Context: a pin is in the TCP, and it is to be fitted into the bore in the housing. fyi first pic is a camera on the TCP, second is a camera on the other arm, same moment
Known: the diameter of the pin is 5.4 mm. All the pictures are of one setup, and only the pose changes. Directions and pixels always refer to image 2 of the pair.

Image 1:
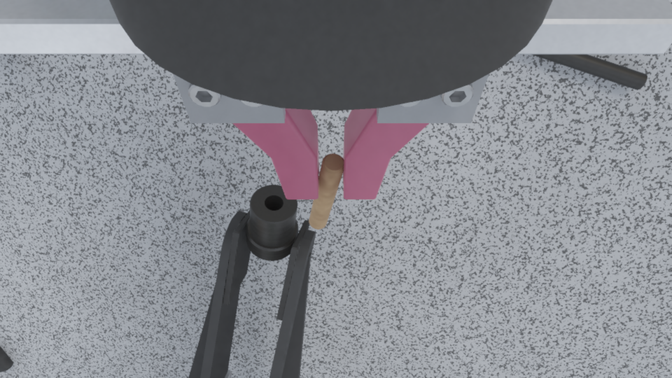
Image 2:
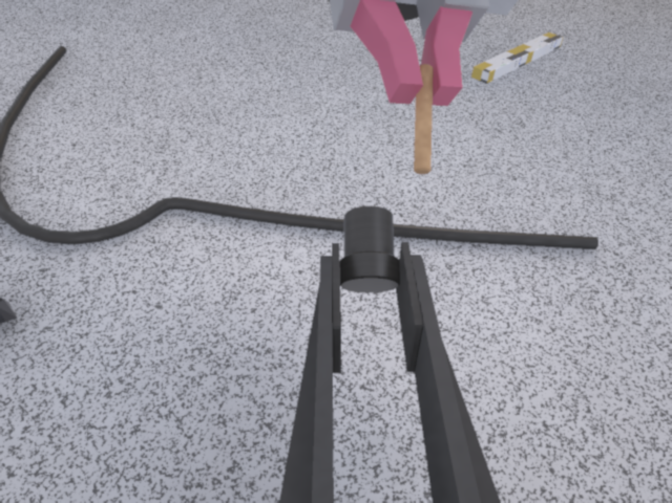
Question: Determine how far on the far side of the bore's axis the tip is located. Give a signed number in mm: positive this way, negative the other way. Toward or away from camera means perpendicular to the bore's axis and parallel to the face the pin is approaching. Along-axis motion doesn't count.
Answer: -7

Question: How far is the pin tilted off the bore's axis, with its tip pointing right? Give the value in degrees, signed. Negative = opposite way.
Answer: -4

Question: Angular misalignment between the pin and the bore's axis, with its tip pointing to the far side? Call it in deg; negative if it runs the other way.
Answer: 10
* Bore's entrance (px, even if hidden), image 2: (368, 215)

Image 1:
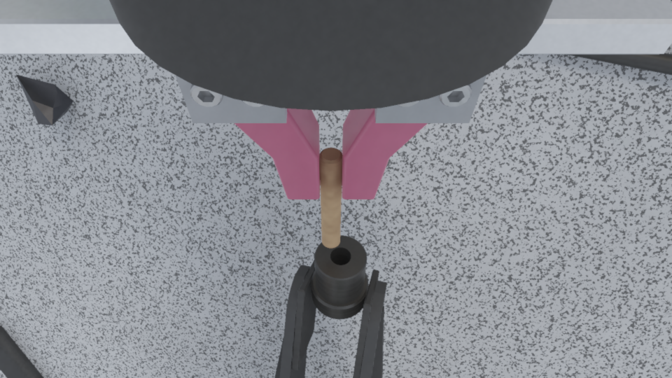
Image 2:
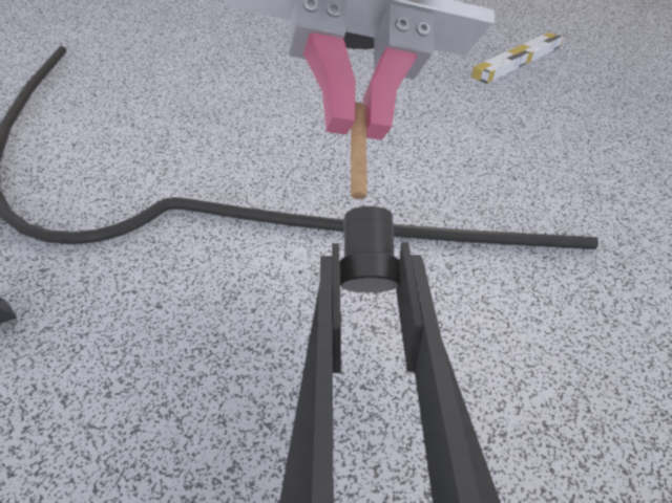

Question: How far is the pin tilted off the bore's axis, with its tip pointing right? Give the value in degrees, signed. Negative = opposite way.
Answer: 0

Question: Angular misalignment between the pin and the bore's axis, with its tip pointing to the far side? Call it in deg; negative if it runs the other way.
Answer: 0
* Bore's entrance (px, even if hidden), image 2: (368, 215)

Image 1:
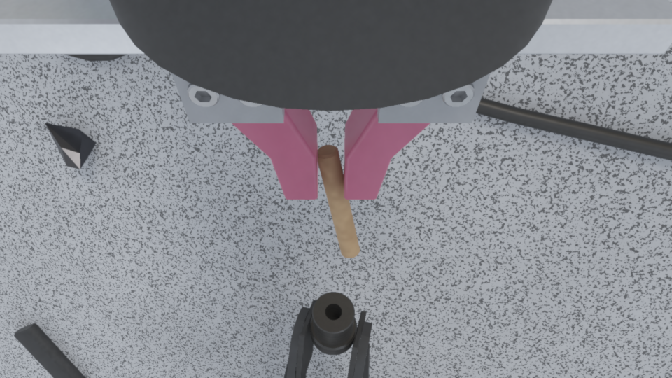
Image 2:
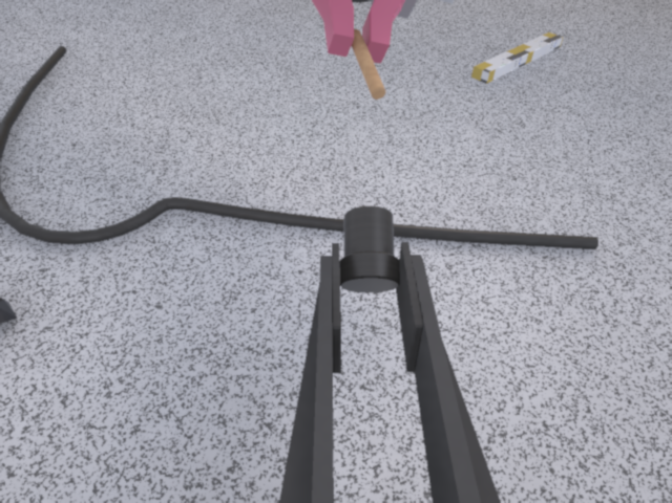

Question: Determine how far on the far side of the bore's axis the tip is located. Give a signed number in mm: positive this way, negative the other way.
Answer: 1

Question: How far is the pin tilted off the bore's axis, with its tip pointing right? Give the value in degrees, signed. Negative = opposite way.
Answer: 15

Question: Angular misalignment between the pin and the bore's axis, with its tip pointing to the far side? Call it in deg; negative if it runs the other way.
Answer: -11
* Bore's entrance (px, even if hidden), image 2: (368, 215)
